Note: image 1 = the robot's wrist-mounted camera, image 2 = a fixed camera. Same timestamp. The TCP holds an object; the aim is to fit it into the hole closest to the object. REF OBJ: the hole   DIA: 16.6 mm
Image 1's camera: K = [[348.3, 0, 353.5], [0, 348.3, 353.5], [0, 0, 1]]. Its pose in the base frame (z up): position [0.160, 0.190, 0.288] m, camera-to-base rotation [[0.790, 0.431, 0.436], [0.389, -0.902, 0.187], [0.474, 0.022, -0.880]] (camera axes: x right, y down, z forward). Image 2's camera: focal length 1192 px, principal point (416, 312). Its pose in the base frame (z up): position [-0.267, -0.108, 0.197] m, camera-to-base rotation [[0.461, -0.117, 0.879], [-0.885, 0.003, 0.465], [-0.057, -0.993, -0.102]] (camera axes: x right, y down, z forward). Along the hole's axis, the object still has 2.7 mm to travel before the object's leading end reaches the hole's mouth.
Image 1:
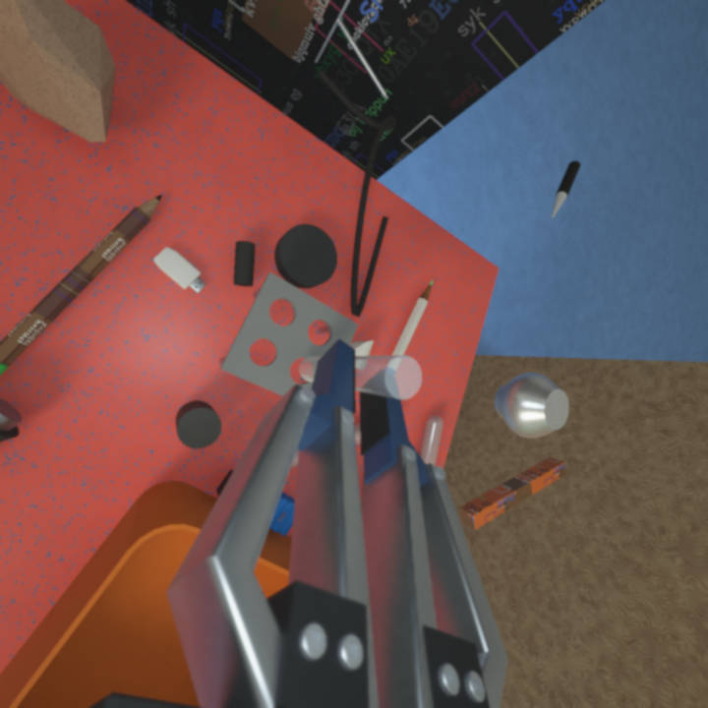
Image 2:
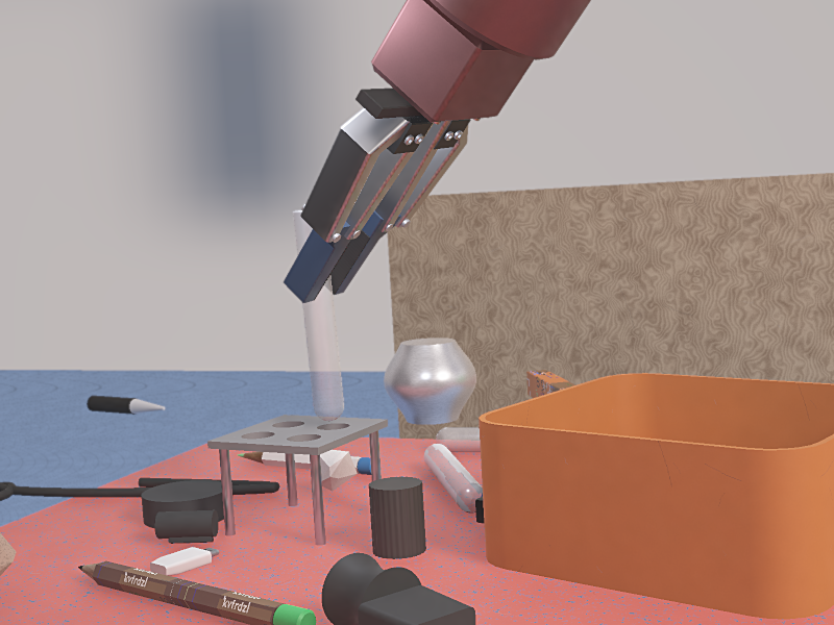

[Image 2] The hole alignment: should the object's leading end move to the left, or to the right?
Right
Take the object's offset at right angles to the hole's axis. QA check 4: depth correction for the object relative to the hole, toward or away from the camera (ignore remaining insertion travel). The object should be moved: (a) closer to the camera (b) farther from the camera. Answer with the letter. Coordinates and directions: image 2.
a
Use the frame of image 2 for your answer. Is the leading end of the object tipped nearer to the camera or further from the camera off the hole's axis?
Further
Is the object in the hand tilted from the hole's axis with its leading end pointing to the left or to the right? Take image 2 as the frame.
Right
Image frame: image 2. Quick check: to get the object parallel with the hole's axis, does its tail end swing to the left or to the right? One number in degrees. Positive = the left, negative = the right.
-2
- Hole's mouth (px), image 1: (302, 371)
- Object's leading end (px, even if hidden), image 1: (308, 368)
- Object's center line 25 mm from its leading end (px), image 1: (322, 370)
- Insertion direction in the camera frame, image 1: [-0.47, -0.02, 0.88]
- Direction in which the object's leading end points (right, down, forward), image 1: [-0.43, 0.01, 0.90]
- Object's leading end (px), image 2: (330, 420)
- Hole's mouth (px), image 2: (333, 426)
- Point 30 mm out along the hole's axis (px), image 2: (329, 367)
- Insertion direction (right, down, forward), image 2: [0.06, 0.99, 0.10]
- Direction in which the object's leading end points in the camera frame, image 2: [0.09, 0.98, 0.15]
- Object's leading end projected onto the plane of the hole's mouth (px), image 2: (330, 425)
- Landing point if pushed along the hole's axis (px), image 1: (306, 368)
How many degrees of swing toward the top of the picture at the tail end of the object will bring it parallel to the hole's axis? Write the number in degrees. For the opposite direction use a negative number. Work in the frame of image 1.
-1
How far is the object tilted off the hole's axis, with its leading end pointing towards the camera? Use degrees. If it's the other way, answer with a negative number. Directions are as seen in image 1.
-3
